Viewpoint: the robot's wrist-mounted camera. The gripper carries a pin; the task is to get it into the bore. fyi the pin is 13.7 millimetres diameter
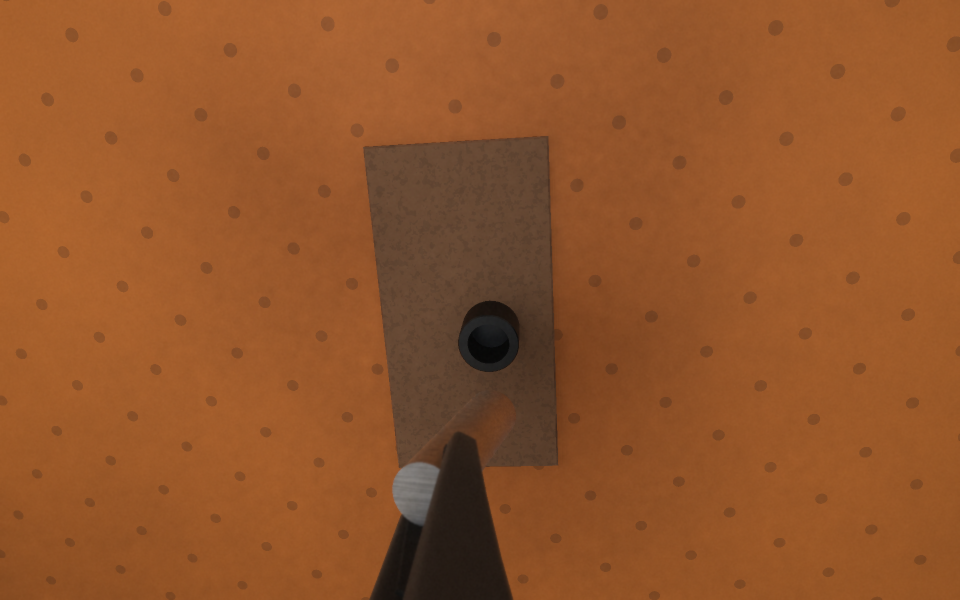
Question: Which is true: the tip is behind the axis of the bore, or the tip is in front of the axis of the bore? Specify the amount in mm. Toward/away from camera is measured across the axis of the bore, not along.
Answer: behind, 1.9 mm
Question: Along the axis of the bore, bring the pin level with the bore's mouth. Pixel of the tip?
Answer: (499,350)
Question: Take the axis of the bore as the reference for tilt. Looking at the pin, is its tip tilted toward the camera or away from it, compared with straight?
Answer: away
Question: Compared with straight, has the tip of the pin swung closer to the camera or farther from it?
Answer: farther
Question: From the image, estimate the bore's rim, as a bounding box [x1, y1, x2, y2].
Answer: [467, 324, 509, 363]
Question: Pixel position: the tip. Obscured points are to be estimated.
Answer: (491,413)
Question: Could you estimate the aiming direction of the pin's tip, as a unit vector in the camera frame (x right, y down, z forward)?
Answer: [0.29, -0.16, 0.94]
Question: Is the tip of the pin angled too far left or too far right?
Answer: Too far right
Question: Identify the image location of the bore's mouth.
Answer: (488,344)
